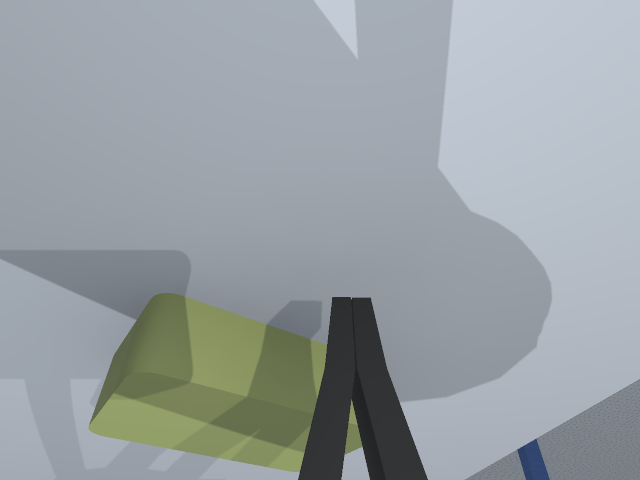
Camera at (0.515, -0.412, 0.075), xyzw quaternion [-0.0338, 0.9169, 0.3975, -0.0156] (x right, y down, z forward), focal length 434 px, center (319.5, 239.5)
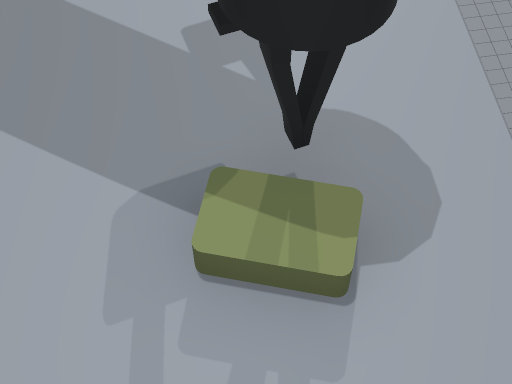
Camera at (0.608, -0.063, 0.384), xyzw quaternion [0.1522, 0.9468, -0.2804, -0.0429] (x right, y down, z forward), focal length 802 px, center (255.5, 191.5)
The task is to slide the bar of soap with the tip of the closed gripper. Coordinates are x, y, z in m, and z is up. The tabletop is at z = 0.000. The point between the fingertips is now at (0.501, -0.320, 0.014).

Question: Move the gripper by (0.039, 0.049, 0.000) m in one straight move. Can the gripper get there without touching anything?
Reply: No.

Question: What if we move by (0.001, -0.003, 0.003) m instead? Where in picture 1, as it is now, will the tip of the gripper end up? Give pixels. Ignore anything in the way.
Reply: (345, 317)

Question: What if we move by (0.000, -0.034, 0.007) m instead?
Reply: (371, 242)

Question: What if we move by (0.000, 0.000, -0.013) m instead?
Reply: (346, 273)
